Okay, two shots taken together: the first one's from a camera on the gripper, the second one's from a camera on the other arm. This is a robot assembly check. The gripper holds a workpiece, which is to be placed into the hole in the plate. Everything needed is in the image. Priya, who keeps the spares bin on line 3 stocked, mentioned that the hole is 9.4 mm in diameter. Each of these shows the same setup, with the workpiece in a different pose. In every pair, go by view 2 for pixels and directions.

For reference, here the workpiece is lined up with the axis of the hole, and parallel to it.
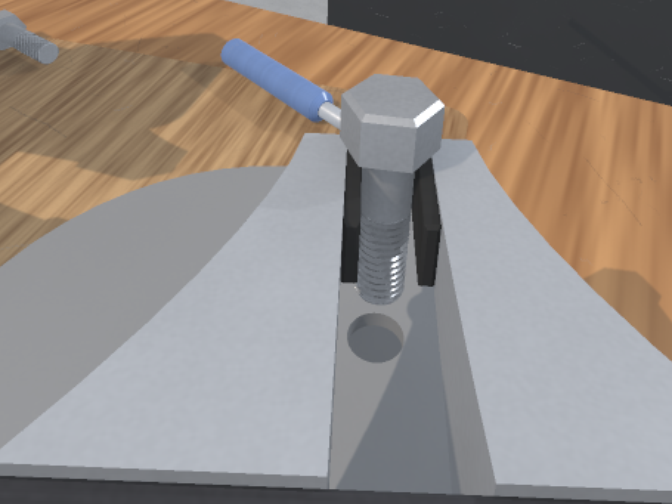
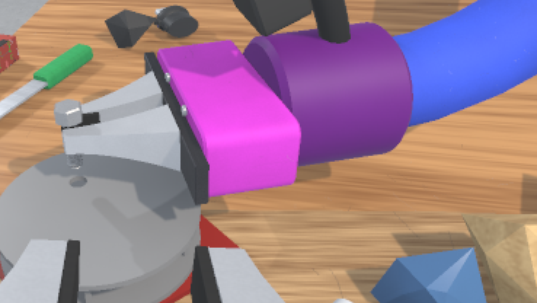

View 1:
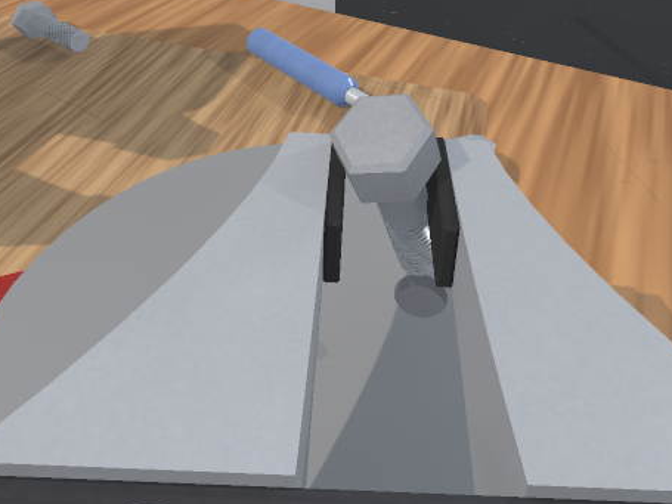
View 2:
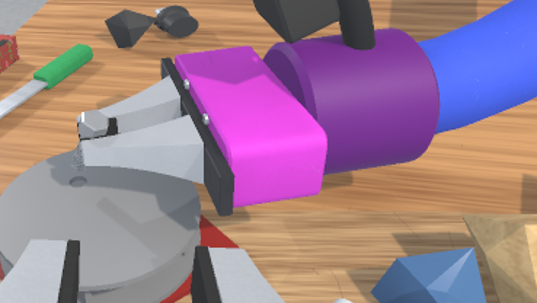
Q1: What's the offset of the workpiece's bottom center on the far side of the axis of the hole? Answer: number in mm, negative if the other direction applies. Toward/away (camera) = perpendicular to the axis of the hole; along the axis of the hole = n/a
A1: -0.9
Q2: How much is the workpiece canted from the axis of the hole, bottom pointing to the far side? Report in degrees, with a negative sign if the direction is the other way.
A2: 16
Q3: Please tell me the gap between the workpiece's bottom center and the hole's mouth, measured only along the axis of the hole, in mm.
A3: 10.4

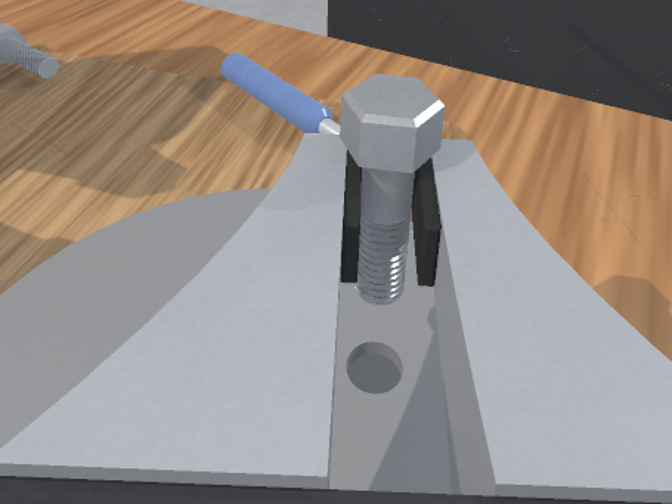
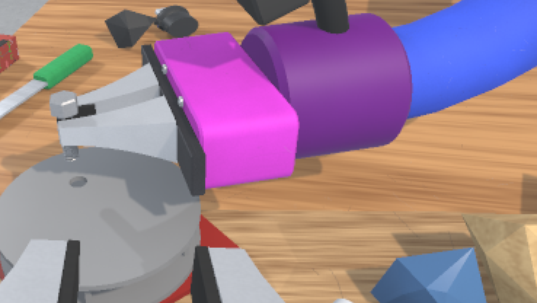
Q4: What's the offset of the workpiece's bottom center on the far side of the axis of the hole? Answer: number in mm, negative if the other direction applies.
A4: -0.1
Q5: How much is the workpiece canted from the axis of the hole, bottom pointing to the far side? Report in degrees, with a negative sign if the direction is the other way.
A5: 0
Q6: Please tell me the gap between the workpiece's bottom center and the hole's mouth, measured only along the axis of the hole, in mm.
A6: 16.1

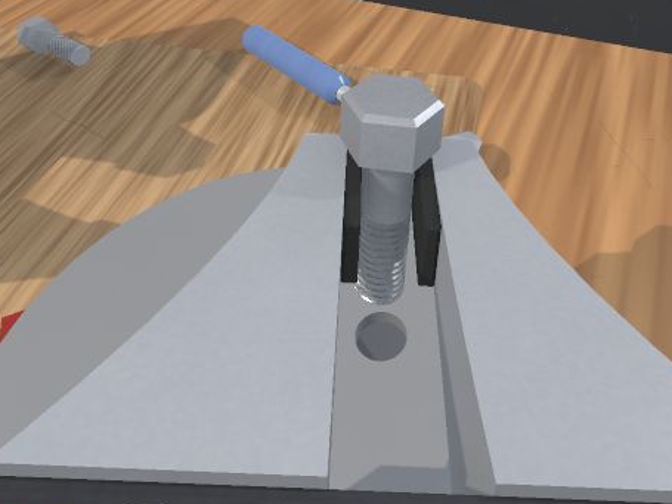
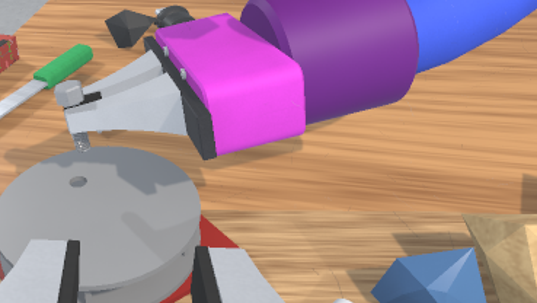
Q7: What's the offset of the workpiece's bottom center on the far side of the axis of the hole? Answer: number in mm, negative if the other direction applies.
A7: 0.8
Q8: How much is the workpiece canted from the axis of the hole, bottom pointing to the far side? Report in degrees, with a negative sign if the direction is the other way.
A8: -6
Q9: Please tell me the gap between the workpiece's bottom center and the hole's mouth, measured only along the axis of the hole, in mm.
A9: 19.8

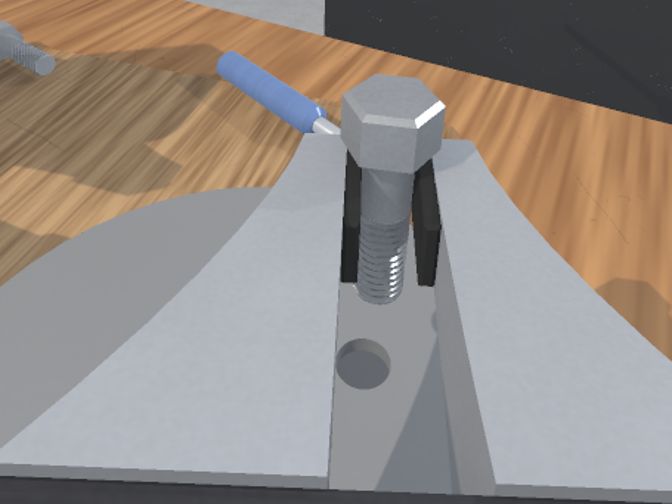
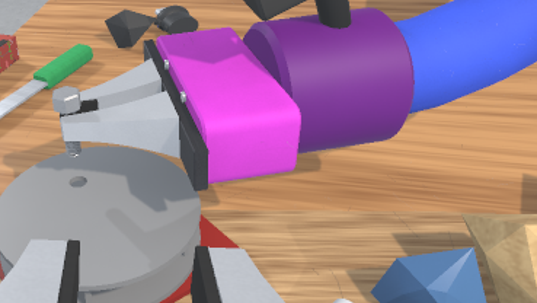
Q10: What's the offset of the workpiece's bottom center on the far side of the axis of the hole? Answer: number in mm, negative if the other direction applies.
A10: 1.4
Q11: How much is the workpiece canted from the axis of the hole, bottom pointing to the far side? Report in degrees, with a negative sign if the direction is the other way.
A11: 0
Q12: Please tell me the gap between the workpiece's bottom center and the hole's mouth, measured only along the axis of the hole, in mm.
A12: 17.5

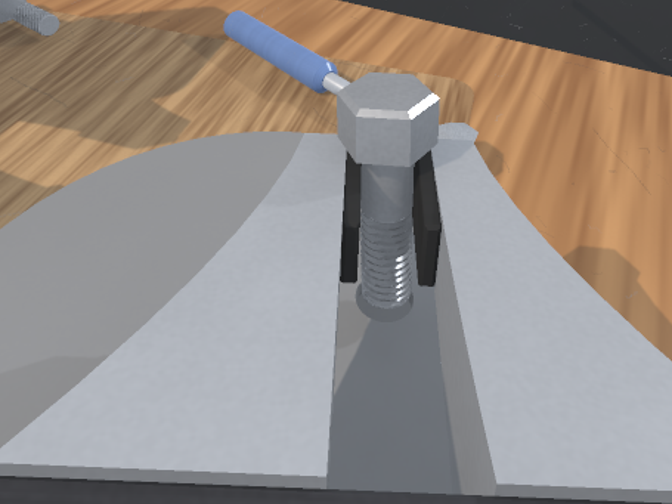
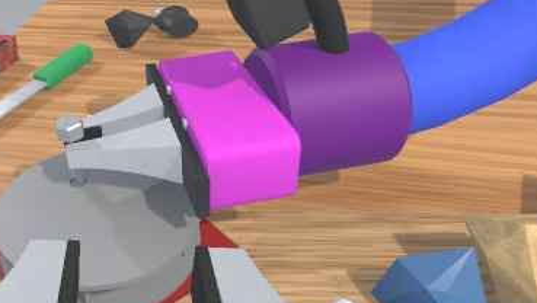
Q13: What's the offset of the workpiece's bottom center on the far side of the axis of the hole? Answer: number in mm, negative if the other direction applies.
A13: 0.0
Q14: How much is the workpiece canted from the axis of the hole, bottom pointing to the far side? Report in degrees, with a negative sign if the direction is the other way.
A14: 3
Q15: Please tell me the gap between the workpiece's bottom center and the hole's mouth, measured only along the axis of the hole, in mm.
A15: 3.6
